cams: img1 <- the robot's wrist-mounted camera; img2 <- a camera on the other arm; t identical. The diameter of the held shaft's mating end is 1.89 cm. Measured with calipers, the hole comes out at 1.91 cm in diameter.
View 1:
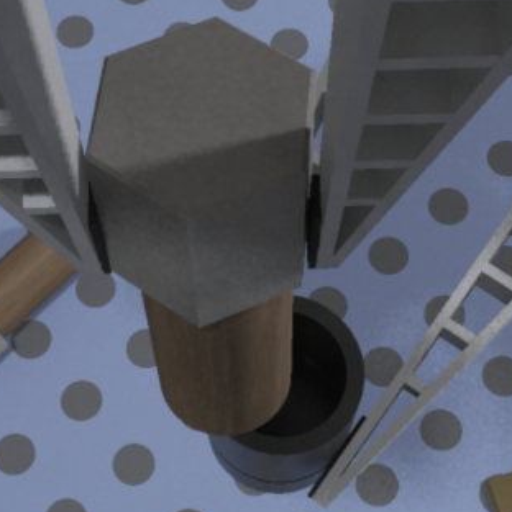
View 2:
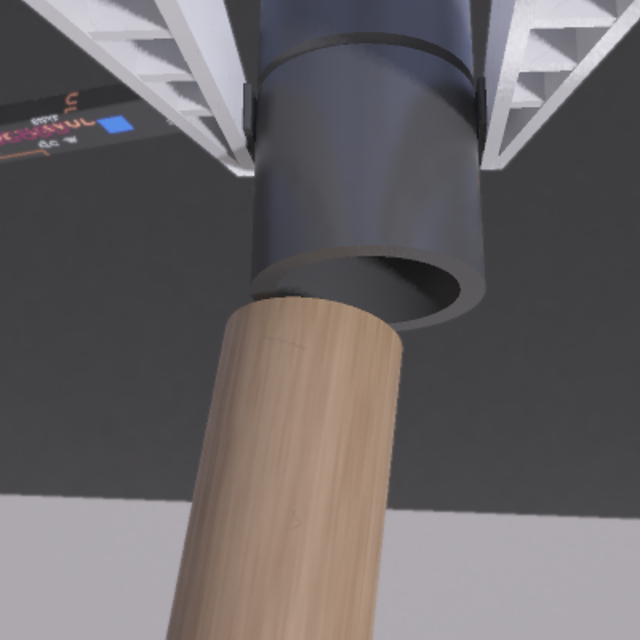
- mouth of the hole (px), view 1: (281, 372)
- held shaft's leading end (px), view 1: (225, 374)
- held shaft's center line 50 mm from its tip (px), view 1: (208, 186)
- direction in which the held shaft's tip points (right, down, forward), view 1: [0.05, 0.48, 0.88]
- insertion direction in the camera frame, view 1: [0.03, 0.32, 0.95]
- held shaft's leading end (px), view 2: (314, 340)
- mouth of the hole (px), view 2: (368, 292)
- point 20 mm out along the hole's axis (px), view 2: (370, 486)
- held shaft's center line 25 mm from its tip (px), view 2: (279, 576)
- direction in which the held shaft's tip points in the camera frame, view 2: [0.10, -0.82, 0.56]
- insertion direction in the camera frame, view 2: [-0.02, -0.89, 0.45]
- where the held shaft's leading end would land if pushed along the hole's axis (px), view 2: (314, 313)
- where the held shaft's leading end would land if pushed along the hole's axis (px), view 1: (225, 379)
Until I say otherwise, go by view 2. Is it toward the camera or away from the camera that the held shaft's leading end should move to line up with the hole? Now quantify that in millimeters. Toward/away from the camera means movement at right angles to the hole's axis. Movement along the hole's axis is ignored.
toward, 6 mm
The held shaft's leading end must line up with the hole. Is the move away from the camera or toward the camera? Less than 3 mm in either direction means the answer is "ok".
toward
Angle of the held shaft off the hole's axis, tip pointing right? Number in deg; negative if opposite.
7
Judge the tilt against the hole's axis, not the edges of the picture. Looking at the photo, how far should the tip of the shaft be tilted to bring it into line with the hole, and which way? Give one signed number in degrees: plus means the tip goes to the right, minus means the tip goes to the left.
-7°
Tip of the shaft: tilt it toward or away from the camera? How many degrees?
Toward, 7°
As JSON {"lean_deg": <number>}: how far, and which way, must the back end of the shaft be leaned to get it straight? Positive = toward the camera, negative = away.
{"lean_deg": -7}
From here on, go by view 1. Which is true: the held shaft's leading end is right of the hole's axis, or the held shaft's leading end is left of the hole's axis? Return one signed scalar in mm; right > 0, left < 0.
-8
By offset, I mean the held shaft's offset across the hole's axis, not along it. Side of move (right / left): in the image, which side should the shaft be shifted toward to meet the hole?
Right
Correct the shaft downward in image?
No
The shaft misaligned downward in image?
Yes
